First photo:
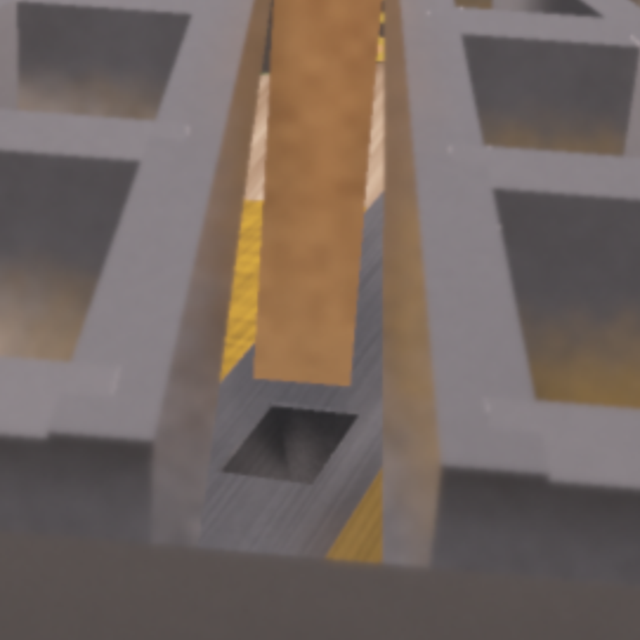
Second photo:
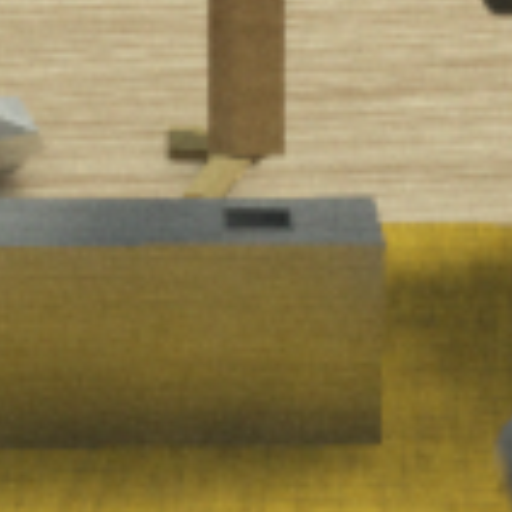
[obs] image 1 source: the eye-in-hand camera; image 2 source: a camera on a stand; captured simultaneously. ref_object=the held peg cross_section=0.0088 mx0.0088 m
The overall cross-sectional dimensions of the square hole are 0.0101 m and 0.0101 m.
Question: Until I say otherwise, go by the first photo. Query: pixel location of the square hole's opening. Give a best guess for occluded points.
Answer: (290, 440)

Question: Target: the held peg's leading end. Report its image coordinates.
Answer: (303, 348)

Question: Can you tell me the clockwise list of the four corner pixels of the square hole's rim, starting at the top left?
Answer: (271, 403), (358, 412), (310, 482), (219, 469)

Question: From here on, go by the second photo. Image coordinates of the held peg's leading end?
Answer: (246, 156)

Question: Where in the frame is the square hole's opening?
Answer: (257, 218)

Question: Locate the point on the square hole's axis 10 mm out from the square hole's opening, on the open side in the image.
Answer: (258, 156)

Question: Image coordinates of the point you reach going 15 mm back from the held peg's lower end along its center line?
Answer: (246, 59)

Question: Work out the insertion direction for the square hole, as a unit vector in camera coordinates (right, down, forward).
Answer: [-0.01, 0.92, 0.40]

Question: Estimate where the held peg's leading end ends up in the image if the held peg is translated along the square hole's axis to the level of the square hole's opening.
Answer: (246, 212)

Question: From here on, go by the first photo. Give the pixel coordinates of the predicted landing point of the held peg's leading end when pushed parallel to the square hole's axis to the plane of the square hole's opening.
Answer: (326, 432)

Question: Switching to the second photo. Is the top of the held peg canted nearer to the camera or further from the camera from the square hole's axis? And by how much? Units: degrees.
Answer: 20 degrees further

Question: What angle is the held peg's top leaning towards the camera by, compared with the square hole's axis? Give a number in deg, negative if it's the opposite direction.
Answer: -20

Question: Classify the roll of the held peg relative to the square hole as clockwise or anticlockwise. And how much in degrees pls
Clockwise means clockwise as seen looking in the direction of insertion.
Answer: 25 degrees anticlockwise

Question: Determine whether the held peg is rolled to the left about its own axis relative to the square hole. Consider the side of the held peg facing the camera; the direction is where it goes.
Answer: No

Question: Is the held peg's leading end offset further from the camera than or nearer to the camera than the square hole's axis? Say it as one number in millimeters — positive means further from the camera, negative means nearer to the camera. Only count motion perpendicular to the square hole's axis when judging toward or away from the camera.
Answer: 3

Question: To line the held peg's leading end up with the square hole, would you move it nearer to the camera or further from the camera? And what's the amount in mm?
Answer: 3 mm nearer

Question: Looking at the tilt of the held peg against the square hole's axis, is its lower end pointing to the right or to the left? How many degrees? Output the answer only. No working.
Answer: 0 degrees

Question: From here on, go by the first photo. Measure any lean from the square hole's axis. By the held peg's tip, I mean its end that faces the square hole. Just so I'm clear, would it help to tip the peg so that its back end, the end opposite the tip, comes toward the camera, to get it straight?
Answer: No

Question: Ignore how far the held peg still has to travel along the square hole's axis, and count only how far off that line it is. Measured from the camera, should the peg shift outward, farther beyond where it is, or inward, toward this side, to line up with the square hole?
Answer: Outward

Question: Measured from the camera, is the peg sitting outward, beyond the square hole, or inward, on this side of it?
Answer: Inward
